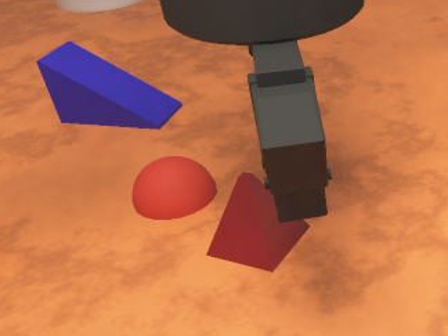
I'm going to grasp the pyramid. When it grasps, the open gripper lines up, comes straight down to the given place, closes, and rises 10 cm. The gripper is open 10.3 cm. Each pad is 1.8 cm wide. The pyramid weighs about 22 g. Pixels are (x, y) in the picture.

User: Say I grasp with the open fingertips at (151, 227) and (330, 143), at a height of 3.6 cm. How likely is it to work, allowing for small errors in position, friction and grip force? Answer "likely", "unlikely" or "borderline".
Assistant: borderline
